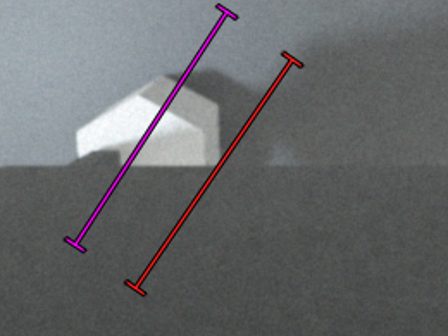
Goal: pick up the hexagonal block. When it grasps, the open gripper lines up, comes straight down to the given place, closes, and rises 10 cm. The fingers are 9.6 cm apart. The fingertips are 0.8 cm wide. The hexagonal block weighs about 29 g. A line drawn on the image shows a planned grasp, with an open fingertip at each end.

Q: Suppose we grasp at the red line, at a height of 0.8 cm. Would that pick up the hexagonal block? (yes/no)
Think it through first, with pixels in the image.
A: Open fingertips: (135, 288) and (292, 59)
Way in: clear.
The fingers overlap it by 2.0 cm from their tips.
They only catch its edge, so the first finger pushes it aside.
Answer: no
